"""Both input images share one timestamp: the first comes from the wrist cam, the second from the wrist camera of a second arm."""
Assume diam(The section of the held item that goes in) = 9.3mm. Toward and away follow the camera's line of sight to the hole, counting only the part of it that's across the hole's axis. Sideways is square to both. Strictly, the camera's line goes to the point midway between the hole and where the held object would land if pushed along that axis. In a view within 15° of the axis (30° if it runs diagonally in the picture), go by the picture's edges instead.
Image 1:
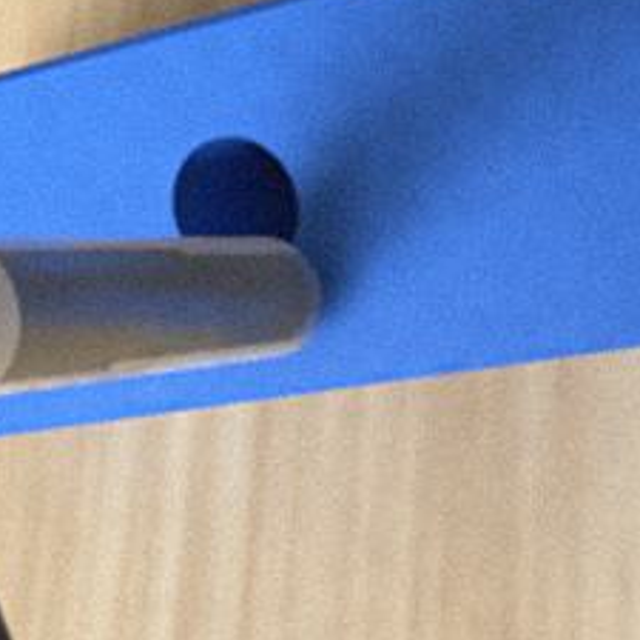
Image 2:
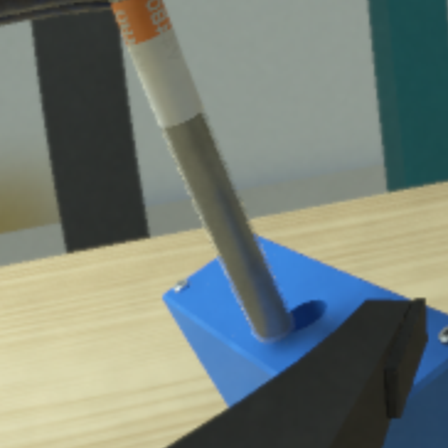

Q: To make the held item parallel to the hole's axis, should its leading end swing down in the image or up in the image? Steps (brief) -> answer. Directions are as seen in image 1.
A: Leading end at (270, 296)
30 mm back along its center line: (106, 307)
If it were straight, that would be at (84, 336)
The difference has a component of 25.2 px up in the image
At about 15.23 px/mm, that's 25.2 / 15.23 = 1.7 mm
Its rear end leans asin(1.7 / 30) = 3° that way, so its leading end points down in the image
Answer: Up
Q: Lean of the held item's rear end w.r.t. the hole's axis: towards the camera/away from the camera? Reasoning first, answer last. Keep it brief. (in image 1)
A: If it were straight, the held item would be seen about 25° from end-on
It's seen about 21° from end-on
Its rear end leans 25 - 21 = 4° towards the camera, so its leading end points away from the camera
Answer: Towards
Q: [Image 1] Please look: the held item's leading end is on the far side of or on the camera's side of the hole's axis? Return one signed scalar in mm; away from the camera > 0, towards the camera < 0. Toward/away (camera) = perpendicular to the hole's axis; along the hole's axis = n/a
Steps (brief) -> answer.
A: Image 1: leading end at (270, 296), hole at (233, 205)
Image 2: leading end at (276, 331), hole at (303, 315)
Let g be the gap along the axis, d the offset away from image 1's camera, and s the offset downward in image 1
s ≈ 7.6 mm
In image 1 it looks -1.6 mm out along the axis: 0.43 g + 0.9 d - 0.05 s = -1.6
In image 2 it looks -0.1 mm out along the axis: 0.9 g + 0.42 d - 0.11 s = -0.1
Solving: g = 1.9 mm, d = -2.2 mm
Answer: -2.2
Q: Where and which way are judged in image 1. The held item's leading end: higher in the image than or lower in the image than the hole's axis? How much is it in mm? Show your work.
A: Leading end at (270, 296), hole at (233, 205)
Gap along the axis ≈ 1.8 mm
Pushed straight in, it lands at (279, 294)
Its miss has a component of 95.2 px down in the image
Scale that way ≈ 12.57 px/mm
Offset = 95.2 / 12.57 = 7.6 mm
Answer: 7.6 mm lower
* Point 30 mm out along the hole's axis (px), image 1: (48, 228)
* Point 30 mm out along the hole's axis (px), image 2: (241, 198)
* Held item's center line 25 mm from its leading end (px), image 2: (230, 231)
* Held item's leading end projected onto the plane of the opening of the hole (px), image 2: (280, 337)
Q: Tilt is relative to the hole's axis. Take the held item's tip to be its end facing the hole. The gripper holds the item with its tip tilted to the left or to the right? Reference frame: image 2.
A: The tip is tilted to the left.
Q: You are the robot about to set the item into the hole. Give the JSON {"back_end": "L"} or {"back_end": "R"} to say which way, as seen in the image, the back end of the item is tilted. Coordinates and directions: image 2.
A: {"back_end": "R"}
